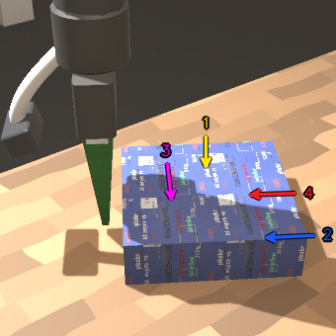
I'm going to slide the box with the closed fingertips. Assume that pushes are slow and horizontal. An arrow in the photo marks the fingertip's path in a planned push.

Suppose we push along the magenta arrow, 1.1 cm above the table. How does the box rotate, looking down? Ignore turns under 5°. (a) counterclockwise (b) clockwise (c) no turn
a
